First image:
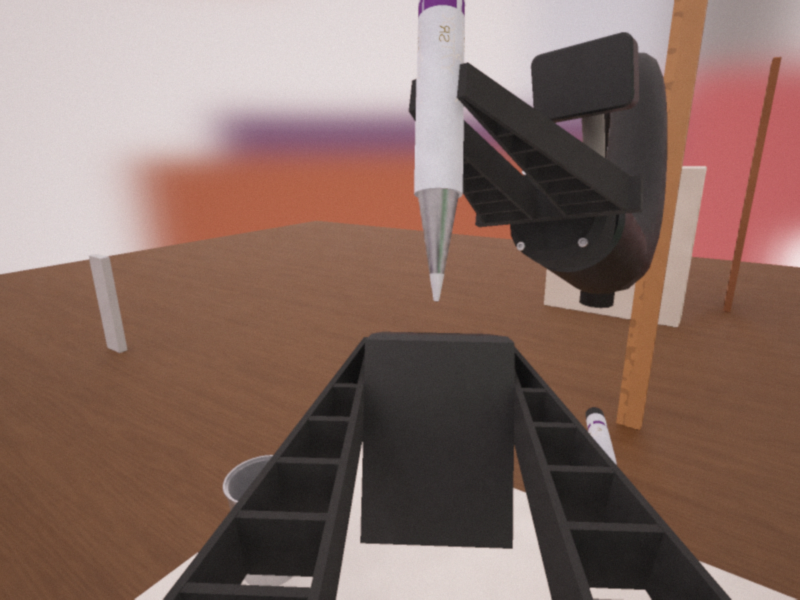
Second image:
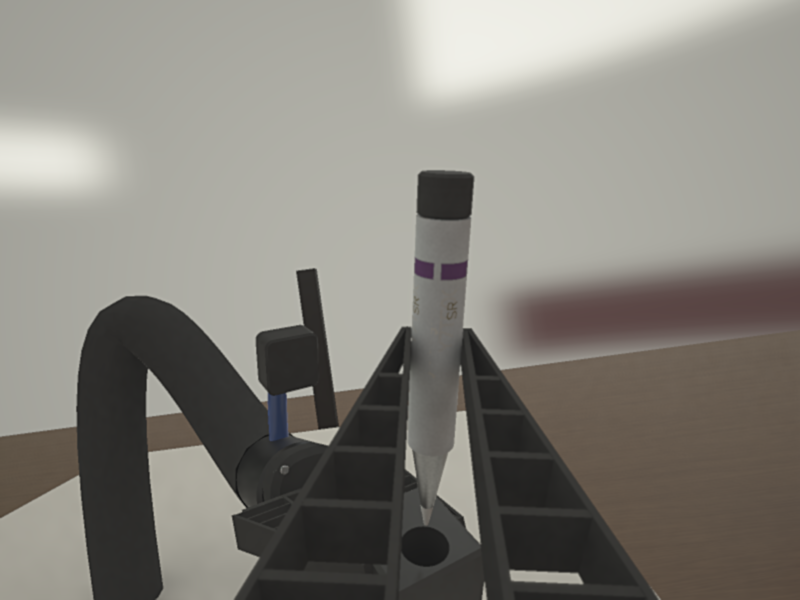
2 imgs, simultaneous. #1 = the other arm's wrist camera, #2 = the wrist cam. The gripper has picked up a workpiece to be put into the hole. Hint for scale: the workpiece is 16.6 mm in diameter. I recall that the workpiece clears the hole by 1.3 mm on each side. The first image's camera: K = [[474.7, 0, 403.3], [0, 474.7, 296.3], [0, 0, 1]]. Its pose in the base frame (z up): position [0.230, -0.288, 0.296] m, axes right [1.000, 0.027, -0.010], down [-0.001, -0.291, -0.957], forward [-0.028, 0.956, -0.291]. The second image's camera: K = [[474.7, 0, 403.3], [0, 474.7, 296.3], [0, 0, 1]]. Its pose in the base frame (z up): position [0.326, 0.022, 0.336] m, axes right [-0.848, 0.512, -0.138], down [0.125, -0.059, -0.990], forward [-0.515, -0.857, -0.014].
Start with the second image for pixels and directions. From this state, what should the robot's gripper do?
It's lined up and straight, so push it straight in.
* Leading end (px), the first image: [436, 301]
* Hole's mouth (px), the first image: [435, 333]
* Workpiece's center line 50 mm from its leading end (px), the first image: [438, 157]
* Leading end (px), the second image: [426, 523]
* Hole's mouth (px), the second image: [424, 545]
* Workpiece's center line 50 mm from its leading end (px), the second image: [432, 408]
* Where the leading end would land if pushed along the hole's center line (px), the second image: [424, 546]
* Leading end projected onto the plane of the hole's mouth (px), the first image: [435, 333]
